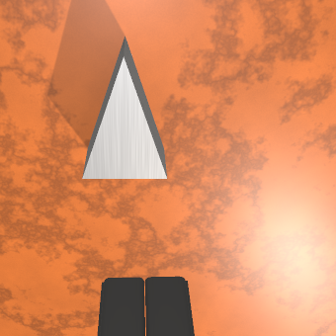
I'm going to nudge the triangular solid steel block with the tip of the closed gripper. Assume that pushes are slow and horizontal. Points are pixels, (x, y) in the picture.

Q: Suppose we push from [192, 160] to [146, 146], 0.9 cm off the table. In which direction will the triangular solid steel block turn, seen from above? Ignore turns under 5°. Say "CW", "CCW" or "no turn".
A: CW
